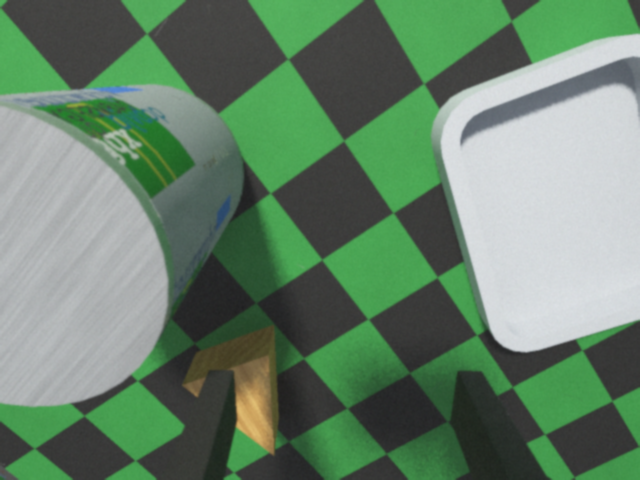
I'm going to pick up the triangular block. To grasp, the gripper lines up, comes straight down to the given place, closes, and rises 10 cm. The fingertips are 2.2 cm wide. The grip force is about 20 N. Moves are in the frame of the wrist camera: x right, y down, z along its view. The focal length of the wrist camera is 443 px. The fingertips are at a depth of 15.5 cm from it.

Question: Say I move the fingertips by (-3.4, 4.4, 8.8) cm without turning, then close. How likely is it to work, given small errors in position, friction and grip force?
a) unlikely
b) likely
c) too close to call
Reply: b

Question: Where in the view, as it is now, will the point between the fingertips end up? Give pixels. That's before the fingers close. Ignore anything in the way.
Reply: (274, 419)
